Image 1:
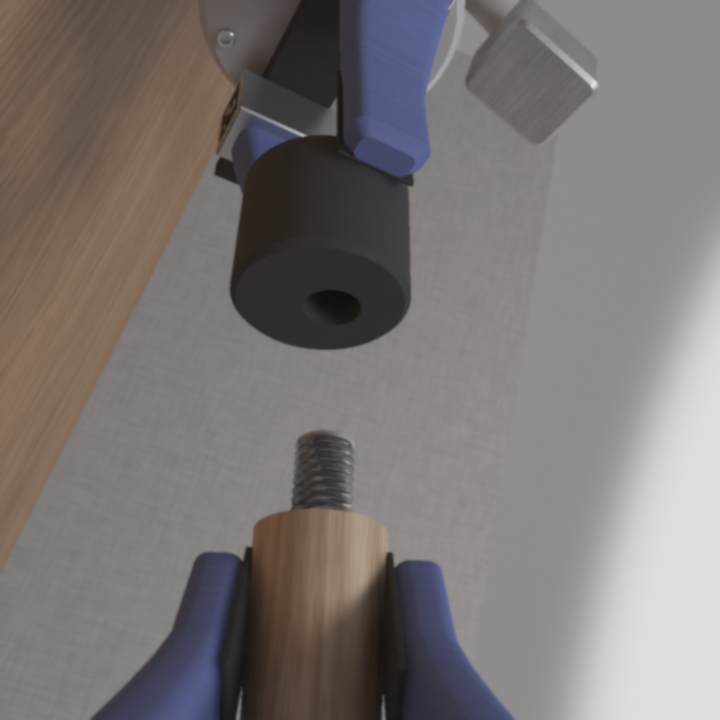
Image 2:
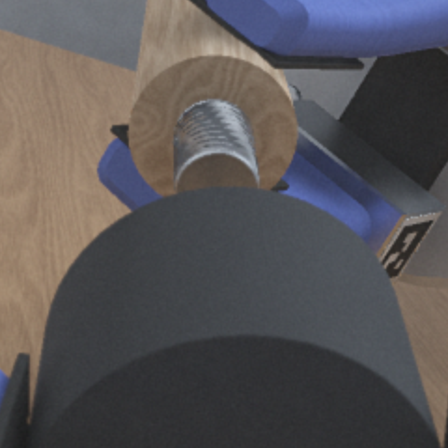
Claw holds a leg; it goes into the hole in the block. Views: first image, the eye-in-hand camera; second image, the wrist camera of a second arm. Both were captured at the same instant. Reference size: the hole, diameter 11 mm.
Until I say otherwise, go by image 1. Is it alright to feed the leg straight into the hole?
Yes. It's lined up and straight, so guide it straight in.
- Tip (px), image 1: (325,442)
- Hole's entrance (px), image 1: (332,308)
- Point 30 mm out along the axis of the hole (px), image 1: (324,455)
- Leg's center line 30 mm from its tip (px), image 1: (315,630)
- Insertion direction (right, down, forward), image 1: [0.02, -0.84, 0.54]
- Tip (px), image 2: (217,189)
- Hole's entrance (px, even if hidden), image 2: (225,319)
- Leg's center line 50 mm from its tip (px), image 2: (207,40)
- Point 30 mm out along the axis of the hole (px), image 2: (216,181)
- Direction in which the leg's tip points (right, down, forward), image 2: [0.09, 0.32, -0.94]
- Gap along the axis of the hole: 27.8 mm
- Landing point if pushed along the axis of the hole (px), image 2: (226,319)
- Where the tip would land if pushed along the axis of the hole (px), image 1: (332,307)
